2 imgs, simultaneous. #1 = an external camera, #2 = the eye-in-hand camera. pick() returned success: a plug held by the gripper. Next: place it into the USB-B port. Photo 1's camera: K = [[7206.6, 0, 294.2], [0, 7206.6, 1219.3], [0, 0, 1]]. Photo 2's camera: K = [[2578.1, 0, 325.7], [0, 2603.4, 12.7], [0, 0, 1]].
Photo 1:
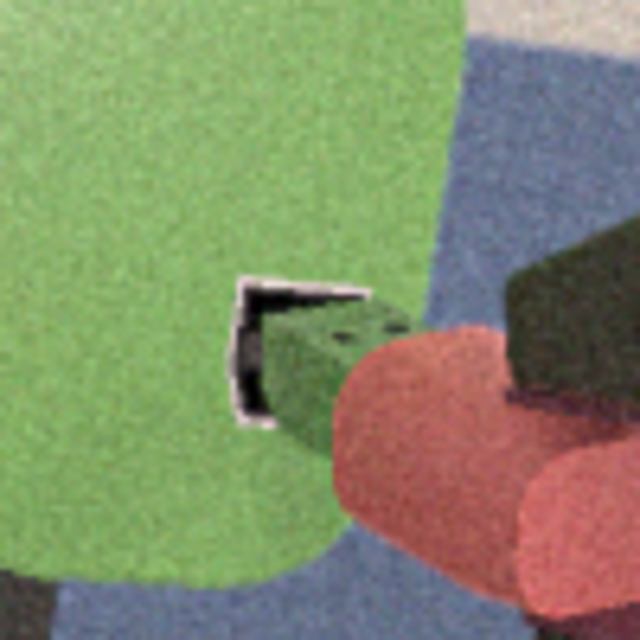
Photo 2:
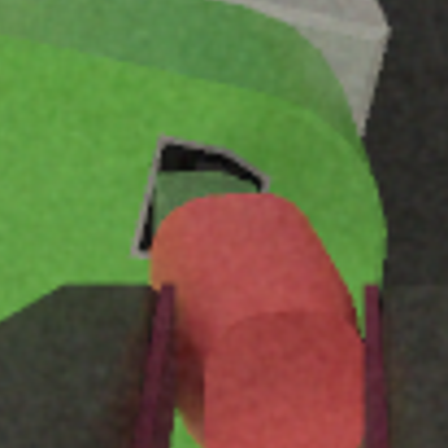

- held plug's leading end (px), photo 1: (317, 363)
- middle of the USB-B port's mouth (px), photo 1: (294, 355)
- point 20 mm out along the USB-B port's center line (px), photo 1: (479, 416)
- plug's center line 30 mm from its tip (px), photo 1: (592, 521)
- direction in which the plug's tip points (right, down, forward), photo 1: [-0.51, -0.39, 0.76]
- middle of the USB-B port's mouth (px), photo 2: (202, 207)
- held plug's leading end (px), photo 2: (203, 221)
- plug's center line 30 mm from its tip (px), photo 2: (282, 391)
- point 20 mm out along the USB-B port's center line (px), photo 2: (215, 304)
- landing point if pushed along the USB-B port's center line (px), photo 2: (202, 209)
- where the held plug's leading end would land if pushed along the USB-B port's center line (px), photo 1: (292, 355)
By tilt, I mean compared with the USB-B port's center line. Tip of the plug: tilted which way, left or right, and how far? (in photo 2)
7° to the left
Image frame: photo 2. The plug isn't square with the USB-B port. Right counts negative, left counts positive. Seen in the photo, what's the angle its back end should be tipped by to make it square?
7°
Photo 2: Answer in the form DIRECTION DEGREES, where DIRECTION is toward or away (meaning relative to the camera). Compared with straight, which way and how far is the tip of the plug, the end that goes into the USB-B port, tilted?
toward 2
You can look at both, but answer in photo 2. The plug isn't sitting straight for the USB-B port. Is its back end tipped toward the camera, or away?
Away
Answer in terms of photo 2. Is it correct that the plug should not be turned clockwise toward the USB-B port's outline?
No
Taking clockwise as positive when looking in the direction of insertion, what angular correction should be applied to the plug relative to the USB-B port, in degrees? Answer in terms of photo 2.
14°
